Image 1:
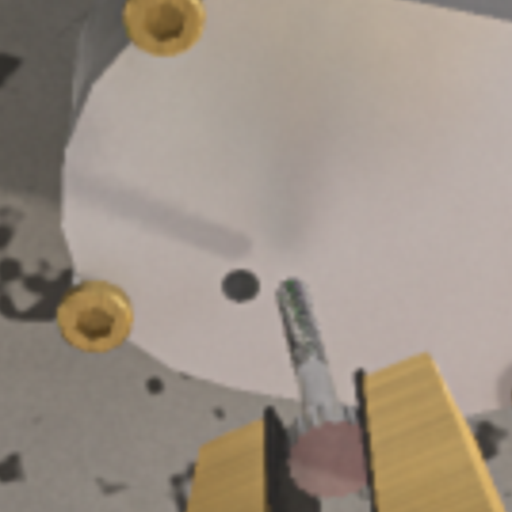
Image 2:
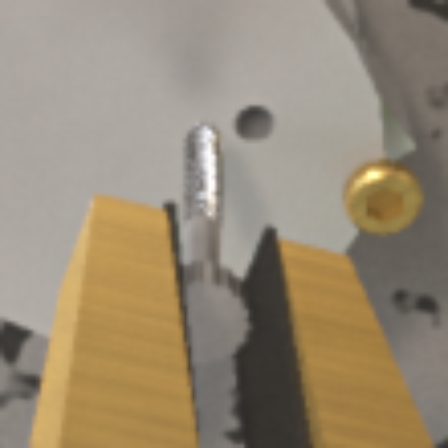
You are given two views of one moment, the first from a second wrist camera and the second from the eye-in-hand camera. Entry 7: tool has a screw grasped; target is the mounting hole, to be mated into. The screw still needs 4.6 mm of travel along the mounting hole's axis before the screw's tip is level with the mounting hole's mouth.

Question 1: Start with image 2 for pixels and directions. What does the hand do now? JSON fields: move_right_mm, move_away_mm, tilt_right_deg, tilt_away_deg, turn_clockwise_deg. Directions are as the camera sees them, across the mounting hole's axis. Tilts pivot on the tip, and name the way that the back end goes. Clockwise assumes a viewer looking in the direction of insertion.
{"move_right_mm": 4.3, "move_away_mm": 2.2, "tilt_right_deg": 4, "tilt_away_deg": 2, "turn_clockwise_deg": 0}
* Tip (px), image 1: (292, 291)
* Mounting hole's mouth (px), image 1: (240, 286)
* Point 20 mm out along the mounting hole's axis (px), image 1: (246, 408)
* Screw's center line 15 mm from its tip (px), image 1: (314, 378)
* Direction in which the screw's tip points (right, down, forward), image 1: [-0.12, -0.47, 0.87]
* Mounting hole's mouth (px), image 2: (254, 123)
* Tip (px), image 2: (204, 137)
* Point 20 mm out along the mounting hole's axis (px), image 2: (276, 256)
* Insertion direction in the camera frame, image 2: [-0.05, -0.50, 0.87]
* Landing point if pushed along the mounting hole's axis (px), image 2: (200, 109)
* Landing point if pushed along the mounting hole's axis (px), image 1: (289, 265)
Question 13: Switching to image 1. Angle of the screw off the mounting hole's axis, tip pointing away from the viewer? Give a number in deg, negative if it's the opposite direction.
+2
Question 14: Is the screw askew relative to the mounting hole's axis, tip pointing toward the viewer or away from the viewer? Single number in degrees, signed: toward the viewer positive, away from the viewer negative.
-2
